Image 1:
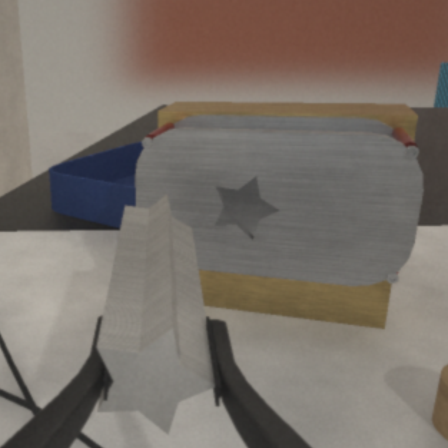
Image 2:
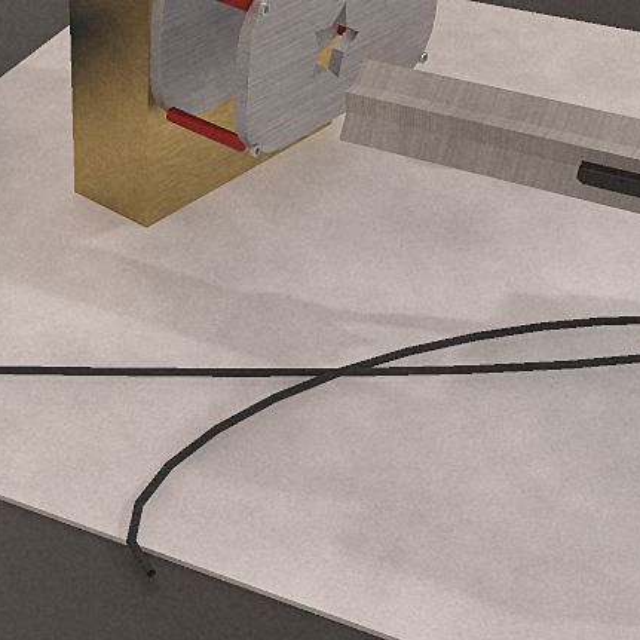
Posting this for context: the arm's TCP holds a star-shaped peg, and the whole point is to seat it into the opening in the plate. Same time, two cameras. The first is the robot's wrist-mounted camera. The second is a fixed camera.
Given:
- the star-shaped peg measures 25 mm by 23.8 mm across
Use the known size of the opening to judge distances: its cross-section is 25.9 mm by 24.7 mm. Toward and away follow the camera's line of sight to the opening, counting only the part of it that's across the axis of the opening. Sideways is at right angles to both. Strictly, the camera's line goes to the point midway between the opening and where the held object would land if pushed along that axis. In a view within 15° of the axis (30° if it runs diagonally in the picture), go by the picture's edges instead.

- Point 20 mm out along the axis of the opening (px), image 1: (236, 224)

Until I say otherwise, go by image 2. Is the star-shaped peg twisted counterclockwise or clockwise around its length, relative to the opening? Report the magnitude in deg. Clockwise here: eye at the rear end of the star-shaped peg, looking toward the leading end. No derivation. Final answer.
Clockwise, 2°

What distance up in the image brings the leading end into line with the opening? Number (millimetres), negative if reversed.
+14

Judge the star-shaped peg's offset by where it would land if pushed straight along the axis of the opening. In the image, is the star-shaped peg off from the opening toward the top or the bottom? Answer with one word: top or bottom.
bottom
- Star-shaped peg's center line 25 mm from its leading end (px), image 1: (153, 253)

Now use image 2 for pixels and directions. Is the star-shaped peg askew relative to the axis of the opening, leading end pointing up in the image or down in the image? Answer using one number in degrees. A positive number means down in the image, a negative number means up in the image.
+7

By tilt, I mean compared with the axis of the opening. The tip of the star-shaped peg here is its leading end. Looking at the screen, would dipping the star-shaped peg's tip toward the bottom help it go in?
No
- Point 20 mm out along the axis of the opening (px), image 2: (385, 63)
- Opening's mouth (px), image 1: (243, 208)
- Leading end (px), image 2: (355, 102)

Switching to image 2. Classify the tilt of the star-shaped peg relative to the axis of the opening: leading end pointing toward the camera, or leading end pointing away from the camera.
Toward

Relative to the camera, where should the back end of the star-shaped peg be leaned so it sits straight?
Toward the camera
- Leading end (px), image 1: (154, 227)
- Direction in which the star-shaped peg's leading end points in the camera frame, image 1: [0.08, -0.34, 0.94]
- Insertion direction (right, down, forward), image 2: [-0.72, -0.42, 0.55]

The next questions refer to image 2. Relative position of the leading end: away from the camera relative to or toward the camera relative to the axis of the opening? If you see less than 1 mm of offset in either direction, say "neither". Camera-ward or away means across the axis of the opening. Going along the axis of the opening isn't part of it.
Toward

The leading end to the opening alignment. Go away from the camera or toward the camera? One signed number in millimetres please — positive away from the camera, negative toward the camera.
+24
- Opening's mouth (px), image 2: (333, 45)
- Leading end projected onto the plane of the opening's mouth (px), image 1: (173, 203)
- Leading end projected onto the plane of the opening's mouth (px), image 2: (279, 73)
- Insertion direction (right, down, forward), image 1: [0.33, -0.33, 0.88]
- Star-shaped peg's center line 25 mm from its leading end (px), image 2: (435, 121)

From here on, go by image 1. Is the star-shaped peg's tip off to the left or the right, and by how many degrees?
The left, 13°

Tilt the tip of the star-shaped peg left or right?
Right

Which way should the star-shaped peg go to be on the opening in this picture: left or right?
right

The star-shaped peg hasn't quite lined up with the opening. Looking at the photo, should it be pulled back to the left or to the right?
It should be pulled back to the right.
